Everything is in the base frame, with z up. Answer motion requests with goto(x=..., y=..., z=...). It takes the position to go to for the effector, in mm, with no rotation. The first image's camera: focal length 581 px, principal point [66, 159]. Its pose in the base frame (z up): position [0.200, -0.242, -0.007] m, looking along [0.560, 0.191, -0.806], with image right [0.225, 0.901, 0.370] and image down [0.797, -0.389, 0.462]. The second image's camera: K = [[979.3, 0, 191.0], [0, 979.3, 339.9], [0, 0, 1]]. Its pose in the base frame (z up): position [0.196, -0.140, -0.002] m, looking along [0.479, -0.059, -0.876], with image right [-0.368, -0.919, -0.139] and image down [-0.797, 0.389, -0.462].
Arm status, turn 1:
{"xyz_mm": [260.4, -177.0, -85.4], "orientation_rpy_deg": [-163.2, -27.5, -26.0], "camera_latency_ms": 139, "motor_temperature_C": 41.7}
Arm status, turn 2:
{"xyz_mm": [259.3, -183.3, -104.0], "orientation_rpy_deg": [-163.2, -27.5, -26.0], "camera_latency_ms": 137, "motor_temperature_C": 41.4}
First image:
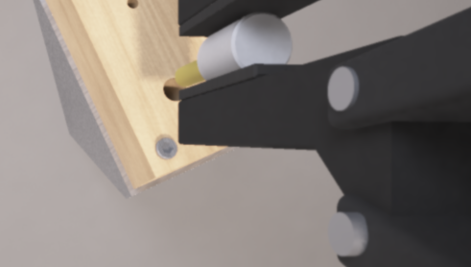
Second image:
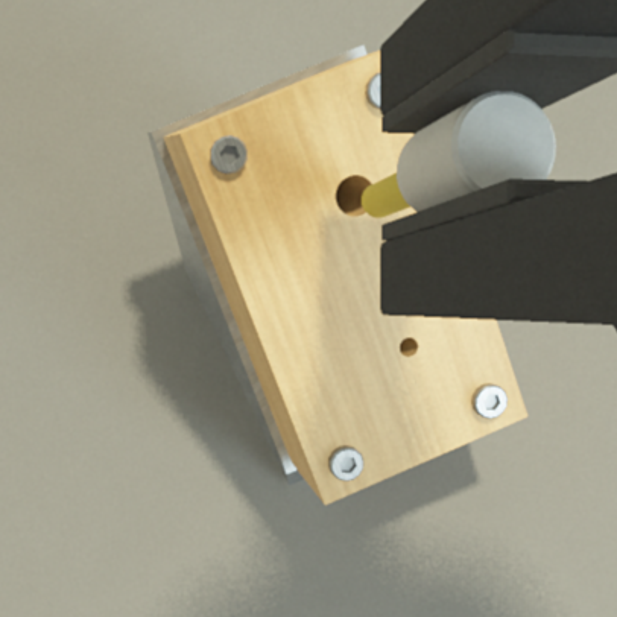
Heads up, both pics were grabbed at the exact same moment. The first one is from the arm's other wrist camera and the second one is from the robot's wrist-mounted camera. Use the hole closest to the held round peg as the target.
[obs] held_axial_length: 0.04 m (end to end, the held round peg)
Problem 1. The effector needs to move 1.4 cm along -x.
goto(x=245.3, y=-183.3, z=-104.0)
